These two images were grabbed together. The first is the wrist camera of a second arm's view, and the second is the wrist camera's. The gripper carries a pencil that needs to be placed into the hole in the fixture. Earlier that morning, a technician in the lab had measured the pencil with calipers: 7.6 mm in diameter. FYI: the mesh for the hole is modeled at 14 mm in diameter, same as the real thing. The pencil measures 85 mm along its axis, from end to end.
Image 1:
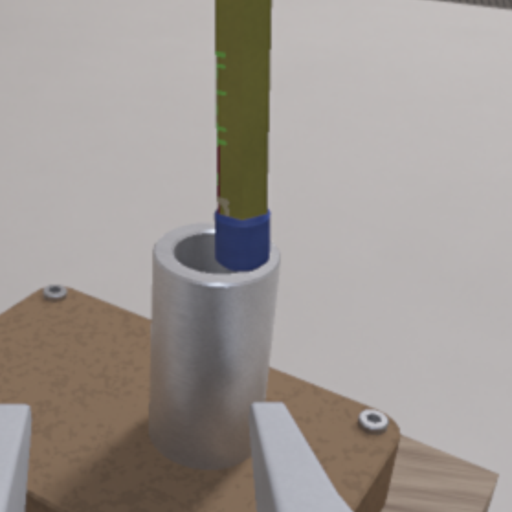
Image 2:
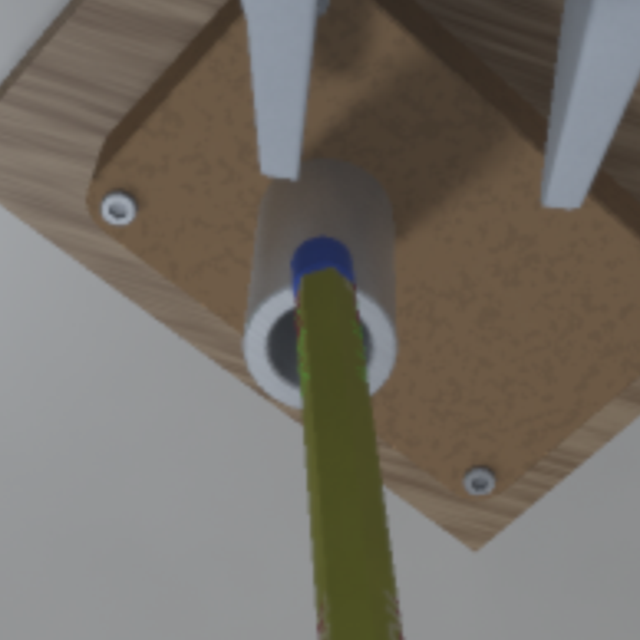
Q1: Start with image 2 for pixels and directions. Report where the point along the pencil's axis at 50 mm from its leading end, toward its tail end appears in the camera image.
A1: (346, 502)
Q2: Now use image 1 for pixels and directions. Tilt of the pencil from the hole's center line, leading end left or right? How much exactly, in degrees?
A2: right, 4 deg
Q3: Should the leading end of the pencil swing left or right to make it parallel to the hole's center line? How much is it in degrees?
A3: left, 4 deg
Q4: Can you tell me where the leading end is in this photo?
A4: (242, 262)
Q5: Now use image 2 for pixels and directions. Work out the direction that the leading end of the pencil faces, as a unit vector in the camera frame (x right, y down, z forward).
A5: [-0.09, -0.55, 0.83]
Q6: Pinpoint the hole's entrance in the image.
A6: (320, 349)
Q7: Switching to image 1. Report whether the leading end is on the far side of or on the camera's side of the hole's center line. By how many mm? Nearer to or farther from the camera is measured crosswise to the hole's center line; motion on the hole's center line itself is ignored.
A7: camera's side, 17.6 mm
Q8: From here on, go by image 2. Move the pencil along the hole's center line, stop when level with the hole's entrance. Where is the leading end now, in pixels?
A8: (322, 228)
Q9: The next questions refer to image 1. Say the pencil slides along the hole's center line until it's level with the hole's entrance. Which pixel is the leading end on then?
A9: (238, 312)
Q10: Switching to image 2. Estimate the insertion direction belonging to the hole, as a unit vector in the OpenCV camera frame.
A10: [-0.02, -0.55, 0.83]
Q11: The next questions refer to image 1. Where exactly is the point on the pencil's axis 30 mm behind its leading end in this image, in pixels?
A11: (243, 47)
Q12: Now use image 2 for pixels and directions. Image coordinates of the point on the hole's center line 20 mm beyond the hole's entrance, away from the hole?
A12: (316, 433)
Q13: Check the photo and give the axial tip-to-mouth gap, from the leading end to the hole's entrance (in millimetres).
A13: 8.3 mm
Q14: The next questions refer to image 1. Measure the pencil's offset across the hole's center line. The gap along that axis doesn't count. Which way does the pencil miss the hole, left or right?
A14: right
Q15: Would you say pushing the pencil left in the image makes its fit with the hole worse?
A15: No
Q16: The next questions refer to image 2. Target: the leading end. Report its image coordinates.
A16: (321, 260)
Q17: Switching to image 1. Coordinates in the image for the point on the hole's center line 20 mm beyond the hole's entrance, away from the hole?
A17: (224, 134)
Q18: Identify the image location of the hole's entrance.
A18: (216, 250)
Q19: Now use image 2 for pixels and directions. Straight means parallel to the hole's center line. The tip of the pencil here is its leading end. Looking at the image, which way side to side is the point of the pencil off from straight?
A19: Left
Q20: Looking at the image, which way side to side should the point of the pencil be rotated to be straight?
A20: Right
